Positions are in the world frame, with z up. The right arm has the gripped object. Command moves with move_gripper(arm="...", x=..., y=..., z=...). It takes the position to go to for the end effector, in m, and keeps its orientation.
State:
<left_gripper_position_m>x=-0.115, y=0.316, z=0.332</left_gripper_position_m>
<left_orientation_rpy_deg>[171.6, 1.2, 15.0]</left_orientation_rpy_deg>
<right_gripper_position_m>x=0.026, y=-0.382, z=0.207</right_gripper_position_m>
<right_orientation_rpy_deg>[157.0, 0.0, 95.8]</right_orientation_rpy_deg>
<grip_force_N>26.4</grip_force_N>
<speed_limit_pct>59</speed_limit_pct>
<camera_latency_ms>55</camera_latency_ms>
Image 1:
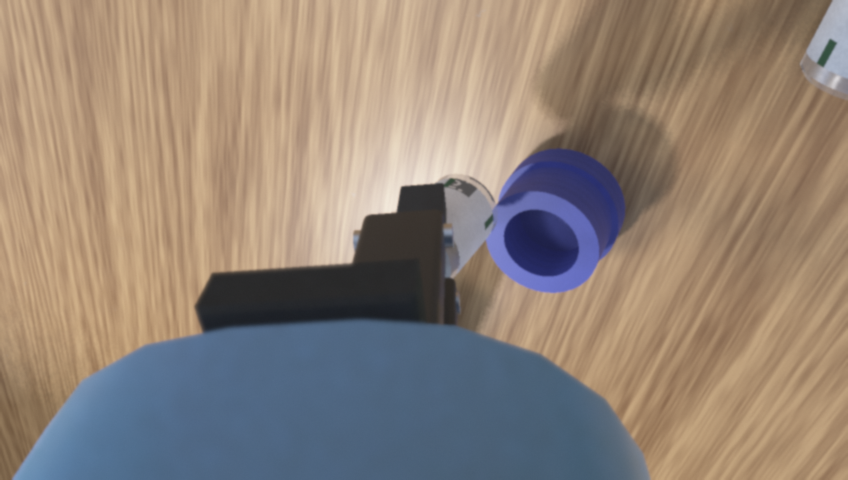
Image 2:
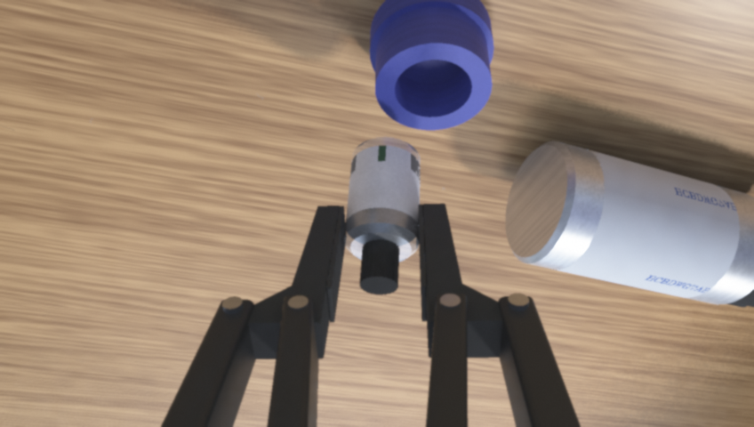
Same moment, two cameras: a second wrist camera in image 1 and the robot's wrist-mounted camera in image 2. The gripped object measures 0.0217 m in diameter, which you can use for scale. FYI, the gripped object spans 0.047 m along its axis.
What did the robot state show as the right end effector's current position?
x=0.026, y=-0.382, z=0.207

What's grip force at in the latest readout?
26.4 N

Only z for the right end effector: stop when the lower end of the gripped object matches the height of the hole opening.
move_gripper(arm="right", x=0.026, y=-0.382, z=0.199)
